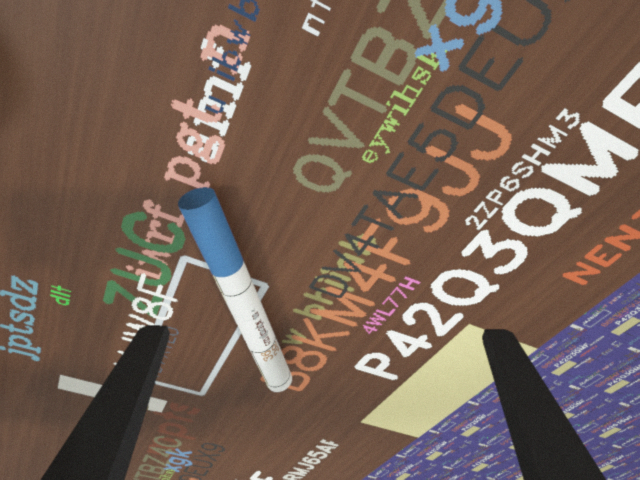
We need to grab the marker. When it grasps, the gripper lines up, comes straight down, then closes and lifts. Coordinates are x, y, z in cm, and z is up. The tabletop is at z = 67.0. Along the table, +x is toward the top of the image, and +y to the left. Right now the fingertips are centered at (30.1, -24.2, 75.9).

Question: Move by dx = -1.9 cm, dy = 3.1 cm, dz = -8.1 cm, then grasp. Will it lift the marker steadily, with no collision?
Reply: Yes.

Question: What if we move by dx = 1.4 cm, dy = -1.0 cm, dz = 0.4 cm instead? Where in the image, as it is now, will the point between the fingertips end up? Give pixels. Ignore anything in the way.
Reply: (369, 305)

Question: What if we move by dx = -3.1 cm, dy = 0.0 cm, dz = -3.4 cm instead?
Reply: (325, 310)

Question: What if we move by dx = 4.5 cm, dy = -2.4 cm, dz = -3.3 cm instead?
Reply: (421, 115)

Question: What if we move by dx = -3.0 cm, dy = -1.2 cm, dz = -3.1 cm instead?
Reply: (358, 315)

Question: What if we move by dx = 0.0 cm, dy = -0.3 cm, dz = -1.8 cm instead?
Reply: (336, 280)

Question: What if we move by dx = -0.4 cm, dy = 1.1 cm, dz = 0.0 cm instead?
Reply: (282, 341)

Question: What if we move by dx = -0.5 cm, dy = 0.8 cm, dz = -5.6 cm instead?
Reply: (304, 215)
